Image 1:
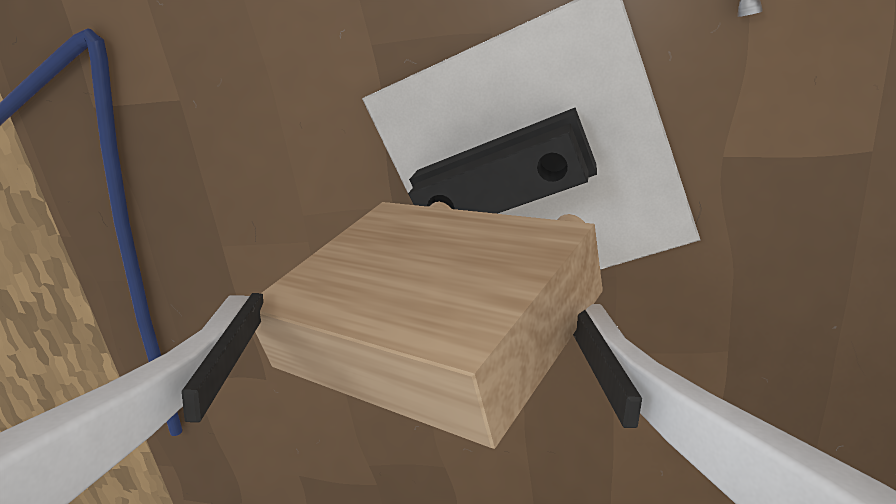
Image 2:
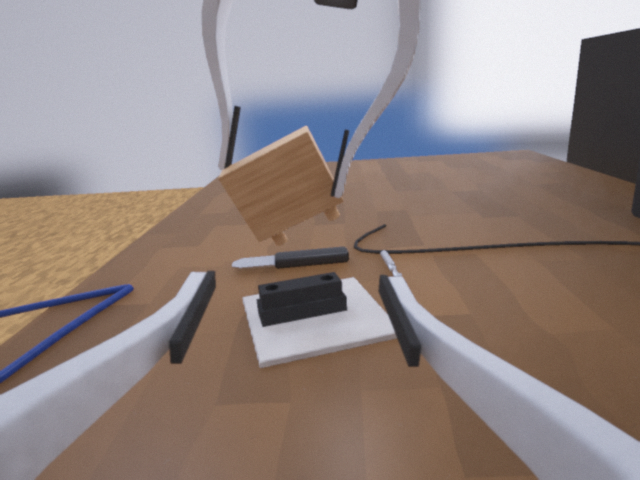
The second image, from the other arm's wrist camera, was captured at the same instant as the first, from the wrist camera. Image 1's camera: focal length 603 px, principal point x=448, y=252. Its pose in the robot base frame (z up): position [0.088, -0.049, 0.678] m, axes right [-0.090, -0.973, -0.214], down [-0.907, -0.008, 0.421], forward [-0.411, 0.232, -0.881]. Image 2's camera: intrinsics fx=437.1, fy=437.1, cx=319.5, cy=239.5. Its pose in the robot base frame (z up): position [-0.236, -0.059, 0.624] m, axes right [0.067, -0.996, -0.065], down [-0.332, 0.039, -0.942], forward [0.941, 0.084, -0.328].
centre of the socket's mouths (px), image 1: x=494, y=188
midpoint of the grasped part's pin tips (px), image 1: x=504, y=221
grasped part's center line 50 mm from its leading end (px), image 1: x=380, y=344
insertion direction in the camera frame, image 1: [0.21, -0.42, 0.88]
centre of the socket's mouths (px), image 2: x=299, y=282
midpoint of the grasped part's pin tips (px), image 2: x=308, y=230
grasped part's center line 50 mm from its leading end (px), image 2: x=269, y=163
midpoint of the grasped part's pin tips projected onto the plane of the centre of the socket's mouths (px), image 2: x=311, y=280
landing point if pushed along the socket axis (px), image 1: x=519, y=177
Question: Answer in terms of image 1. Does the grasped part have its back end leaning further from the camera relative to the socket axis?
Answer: yes
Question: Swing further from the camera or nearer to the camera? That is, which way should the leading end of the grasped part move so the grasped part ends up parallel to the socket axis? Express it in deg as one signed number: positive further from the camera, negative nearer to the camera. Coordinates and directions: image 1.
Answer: 18.0
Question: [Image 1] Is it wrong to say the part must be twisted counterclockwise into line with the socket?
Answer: No
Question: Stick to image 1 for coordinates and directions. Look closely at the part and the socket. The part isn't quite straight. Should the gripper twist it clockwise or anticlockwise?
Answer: anticlockwise
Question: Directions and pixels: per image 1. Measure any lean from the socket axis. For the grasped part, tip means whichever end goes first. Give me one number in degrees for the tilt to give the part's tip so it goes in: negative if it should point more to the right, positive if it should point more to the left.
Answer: +16.7°
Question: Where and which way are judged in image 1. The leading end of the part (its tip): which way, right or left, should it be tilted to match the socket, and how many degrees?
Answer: Left, 16.7°
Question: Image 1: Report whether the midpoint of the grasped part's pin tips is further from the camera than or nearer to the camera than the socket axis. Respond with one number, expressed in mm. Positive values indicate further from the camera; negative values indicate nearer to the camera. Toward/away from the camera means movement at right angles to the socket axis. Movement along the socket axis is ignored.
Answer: -6.3
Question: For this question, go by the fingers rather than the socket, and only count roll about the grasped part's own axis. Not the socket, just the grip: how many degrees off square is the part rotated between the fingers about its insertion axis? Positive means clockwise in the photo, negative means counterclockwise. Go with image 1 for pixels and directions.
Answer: -19.3°
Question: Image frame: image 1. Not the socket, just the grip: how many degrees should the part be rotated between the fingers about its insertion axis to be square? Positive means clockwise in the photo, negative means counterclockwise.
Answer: 19.3°
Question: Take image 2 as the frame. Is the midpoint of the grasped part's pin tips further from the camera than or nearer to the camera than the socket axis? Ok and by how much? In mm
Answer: further, 2.3 mm
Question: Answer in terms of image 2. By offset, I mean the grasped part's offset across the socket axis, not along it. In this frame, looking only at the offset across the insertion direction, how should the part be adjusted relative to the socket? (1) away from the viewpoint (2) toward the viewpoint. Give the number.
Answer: 2
